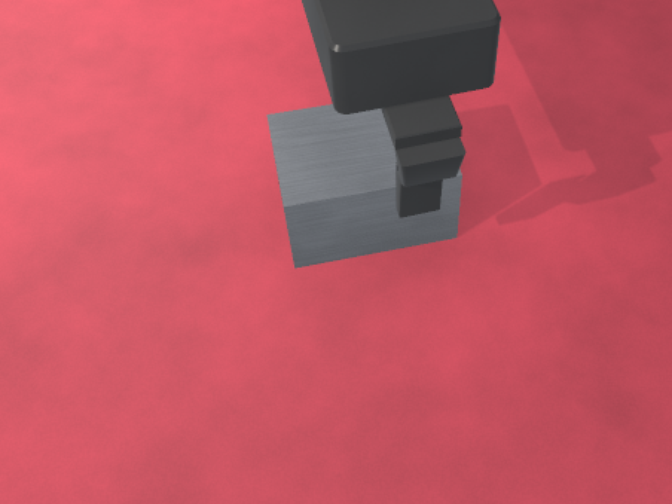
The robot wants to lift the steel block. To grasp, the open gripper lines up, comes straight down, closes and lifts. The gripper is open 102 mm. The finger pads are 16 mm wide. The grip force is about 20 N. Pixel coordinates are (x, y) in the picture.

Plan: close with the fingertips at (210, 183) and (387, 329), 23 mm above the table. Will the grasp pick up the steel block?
No.
